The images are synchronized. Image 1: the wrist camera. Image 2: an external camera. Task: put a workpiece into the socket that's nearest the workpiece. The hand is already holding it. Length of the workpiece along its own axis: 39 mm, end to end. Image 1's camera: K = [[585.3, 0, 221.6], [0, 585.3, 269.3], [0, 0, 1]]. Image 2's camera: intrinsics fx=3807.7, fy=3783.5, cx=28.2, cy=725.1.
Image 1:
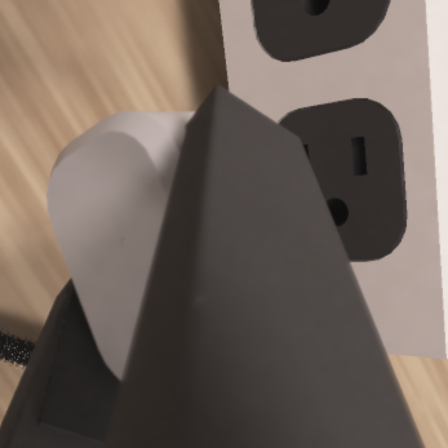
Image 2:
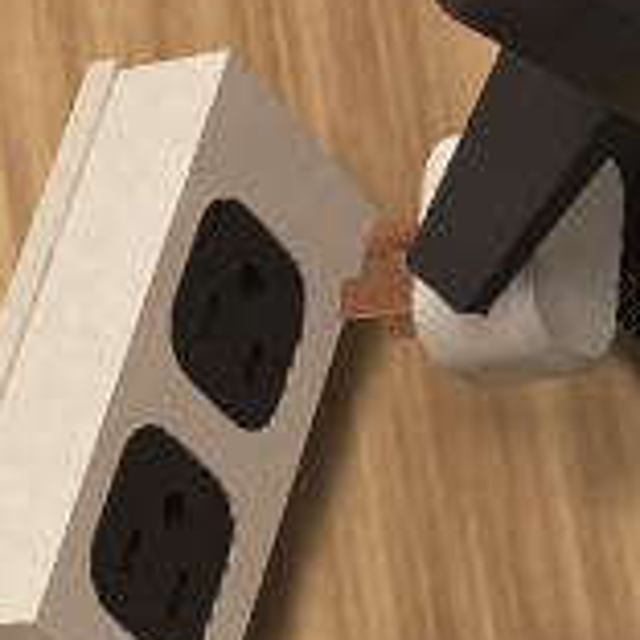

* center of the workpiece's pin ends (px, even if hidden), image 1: [272, 221]
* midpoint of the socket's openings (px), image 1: [332, 184]
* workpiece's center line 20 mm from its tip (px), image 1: [209, 240]
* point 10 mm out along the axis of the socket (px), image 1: [309, 189]
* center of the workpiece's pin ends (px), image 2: [370, 280]
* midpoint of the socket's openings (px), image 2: [240, 314]
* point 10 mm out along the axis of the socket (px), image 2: [291, 308]
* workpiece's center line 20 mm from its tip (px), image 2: [474, 262]
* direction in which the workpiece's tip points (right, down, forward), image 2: [-0.73, 0.05, 0.68]
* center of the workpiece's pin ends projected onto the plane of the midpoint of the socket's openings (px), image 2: [253, 295]
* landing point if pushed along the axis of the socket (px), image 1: [328, 206]
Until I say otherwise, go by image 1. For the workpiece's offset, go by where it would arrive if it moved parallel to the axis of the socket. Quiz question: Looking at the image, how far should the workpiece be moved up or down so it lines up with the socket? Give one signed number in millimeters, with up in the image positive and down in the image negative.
+4.4 mm
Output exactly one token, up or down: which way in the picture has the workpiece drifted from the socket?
down
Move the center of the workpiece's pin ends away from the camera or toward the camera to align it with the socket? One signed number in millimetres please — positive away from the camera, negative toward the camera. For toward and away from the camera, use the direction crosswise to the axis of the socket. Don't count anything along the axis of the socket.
-2.1
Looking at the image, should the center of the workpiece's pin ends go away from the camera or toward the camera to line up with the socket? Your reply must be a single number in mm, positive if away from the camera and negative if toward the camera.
-2.1
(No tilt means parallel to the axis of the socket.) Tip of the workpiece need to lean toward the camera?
Yes
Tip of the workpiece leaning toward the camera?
No
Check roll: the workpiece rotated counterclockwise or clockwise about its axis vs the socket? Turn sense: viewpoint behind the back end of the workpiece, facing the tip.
counterclockwise
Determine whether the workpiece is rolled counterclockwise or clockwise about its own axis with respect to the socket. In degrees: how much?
17 degrees counterclockwise
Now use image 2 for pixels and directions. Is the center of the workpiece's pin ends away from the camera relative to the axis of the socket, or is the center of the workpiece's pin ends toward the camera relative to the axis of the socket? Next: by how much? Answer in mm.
4.0 mm away
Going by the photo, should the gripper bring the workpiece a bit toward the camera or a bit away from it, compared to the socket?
A bit toward the camera, 4.0 mm.
